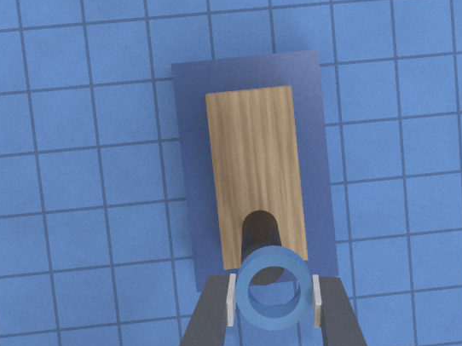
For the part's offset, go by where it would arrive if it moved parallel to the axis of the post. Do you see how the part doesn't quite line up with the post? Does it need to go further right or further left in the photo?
It needs to go further left.
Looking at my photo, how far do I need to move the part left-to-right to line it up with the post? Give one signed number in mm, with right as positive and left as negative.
-3 mm
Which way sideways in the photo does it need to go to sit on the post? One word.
left
